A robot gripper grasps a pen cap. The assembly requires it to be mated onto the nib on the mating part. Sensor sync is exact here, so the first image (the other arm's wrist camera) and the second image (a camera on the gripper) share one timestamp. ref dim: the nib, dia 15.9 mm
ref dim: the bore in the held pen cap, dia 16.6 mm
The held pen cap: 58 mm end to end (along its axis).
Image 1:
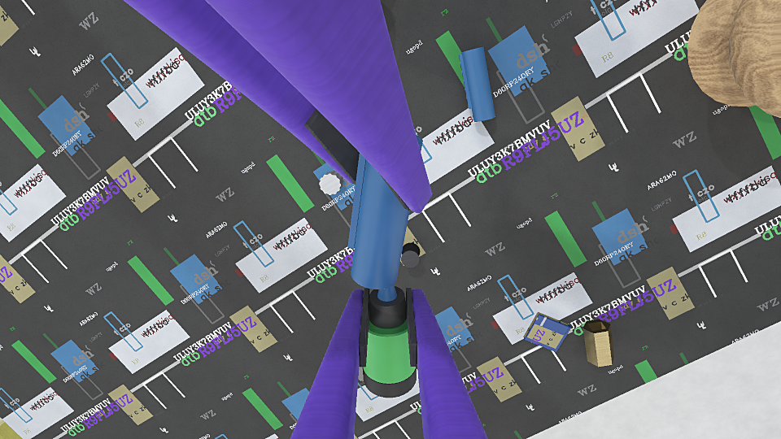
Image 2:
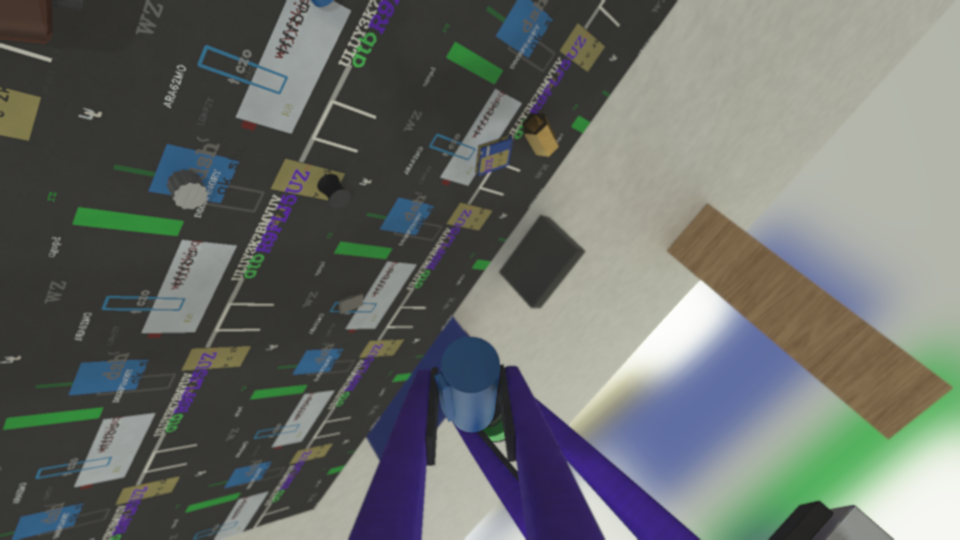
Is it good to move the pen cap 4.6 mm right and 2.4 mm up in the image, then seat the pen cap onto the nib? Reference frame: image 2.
No. Swing the pen cap's tail end 7 degrees left and 7 degrees down in the image, pivoting on its leading end. Then make that move, and push it straight on.
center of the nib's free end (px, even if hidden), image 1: (386, 280)
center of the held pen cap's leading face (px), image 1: (373, 276)
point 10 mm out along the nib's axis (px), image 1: (385, 259)
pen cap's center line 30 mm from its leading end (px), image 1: (384, 209)
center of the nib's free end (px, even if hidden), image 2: (483, 403)
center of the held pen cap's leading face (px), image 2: (471, 409)
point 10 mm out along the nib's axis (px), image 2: (480, 400)
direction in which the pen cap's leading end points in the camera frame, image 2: [-0.01, 0.47, 0.88]
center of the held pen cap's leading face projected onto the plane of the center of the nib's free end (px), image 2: (472, 409)
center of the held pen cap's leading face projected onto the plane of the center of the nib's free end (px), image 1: (374, 279)
